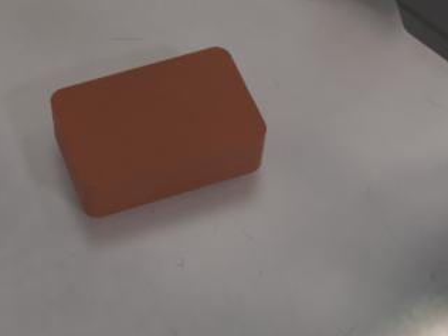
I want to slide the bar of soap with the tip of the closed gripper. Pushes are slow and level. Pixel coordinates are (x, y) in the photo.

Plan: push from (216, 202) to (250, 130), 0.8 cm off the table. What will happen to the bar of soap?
It slides, and turns counterclockwise by about 25° (seen from above).
